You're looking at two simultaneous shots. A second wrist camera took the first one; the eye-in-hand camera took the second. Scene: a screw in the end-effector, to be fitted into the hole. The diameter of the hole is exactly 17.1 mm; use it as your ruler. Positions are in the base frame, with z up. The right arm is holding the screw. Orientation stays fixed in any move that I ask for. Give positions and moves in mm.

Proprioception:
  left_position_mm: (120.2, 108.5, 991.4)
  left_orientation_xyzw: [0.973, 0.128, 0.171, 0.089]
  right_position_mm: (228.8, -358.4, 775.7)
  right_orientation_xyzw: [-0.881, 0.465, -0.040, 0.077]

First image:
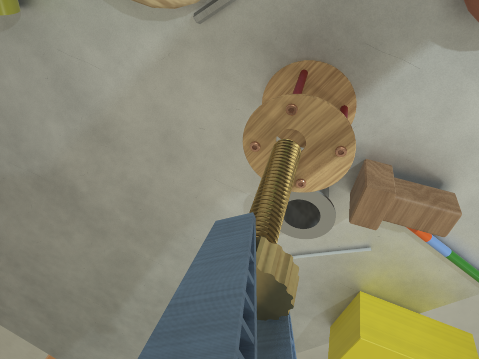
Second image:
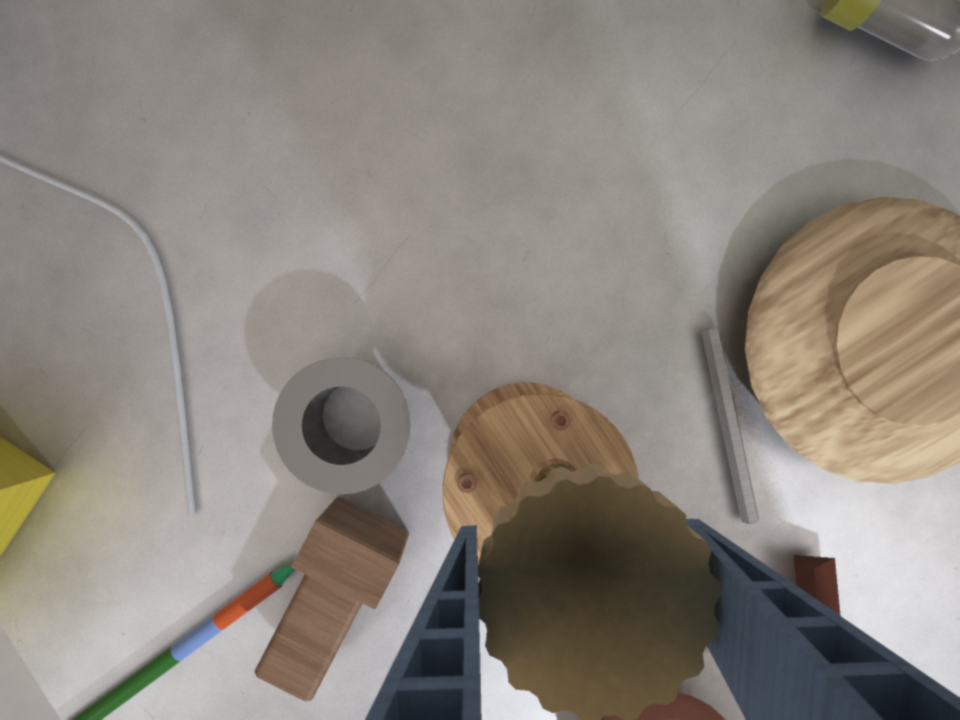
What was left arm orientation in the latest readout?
[0.973, 0.128, 0.171, 0.089]
